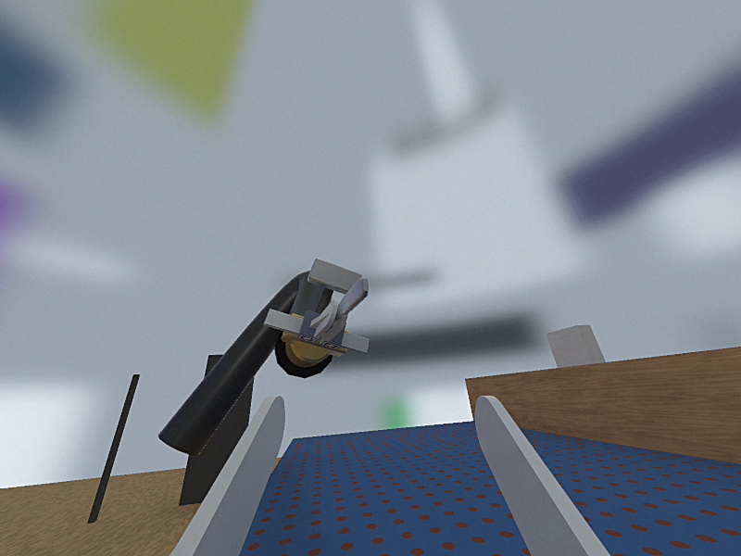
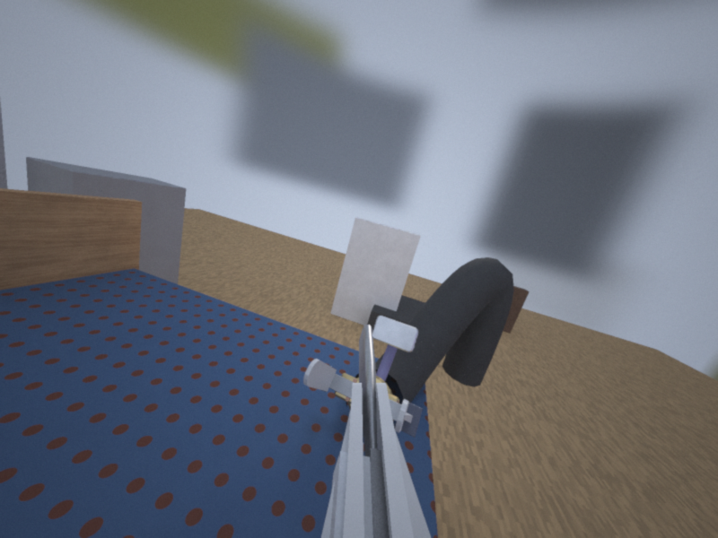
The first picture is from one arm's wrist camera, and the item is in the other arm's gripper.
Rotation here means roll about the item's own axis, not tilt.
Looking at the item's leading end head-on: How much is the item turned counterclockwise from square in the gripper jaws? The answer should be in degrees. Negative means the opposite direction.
15
